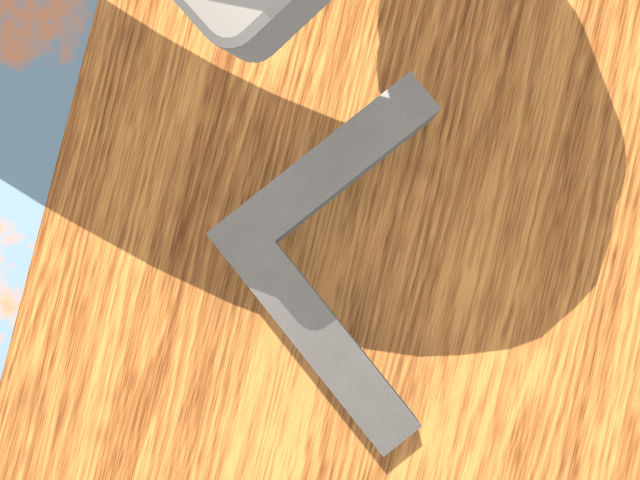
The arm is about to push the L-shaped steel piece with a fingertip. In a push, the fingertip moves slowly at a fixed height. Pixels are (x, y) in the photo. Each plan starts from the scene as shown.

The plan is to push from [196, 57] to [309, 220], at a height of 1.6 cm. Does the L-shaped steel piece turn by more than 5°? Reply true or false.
false

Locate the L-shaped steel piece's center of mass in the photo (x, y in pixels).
[325, 255]

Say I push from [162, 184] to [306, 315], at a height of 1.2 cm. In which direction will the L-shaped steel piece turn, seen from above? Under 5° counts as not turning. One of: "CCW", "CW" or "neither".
CCW

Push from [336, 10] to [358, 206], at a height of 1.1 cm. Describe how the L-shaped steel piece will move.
It slides, and turns clockwise by about 20° (seen from above).

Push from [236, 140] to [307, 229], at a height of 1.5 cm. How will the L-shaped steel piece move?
It slides along with almost no turn.

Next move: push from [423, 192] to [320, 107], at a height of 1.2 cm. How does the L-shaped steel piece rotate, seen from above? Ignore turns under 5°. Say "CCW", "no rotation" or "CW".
CCW

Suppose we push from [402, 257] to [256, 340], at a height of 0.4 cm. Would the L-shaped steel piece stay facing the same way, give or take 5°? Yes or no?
No

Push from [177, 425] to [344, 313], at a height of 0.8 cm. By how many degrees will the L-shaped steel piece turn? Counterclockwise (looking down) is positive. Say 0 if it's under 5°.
16

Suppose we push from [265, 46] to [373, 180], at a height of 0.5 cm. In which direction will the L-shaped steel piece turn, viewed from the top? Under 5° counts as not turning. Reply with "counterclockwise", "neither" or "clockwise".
clockwise

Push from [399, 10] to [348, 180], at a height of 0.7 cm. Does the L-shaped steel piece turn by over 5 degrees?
Yes

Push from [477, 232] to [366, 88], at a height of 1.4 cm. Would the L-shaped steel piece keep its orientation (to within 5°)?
No.

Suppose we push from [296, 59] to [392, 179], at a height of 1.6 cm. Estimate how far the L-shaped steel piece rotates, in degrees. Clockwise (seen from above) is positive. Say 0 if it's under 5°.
27

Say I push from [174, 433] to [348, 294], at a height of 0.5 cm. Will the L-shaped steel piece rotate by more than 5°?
Yes
